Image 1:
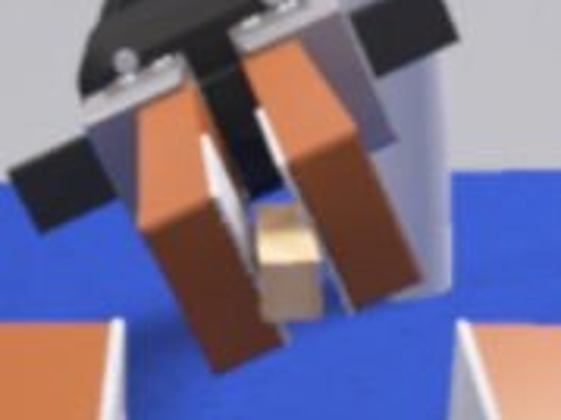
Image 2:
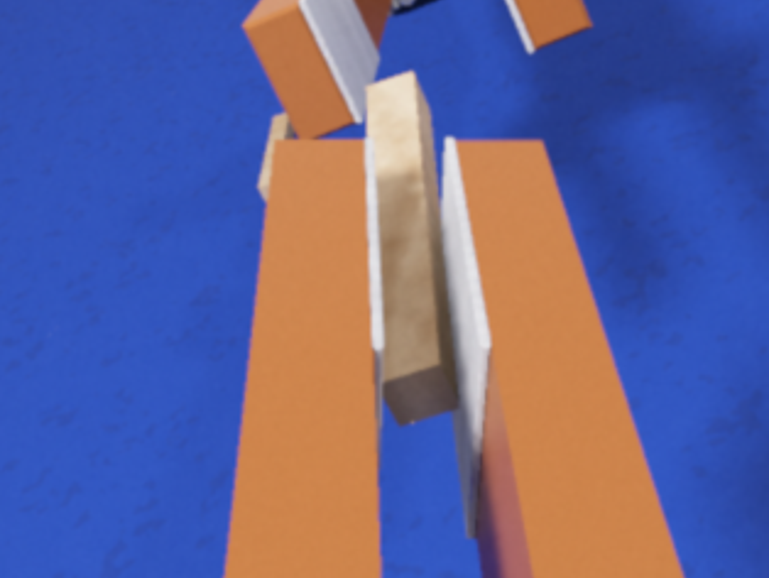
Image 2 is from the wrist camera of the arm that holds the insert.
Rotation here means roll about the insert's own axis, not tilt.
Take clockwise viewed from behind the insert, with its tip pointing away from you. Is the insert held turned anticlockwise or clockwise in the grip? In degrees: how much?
23° anticlockwise
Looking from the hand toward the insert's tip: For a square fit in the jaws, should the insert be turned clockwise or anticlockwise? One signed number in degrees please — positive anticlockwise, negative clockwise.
-23
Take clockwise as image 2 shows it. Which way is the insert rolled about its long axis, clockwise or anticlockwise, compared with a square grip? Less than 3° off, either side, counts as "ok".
anticlockwise
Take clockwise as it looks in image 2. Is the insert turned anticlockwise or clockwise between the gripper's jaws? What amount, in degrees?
23° anticlockwise
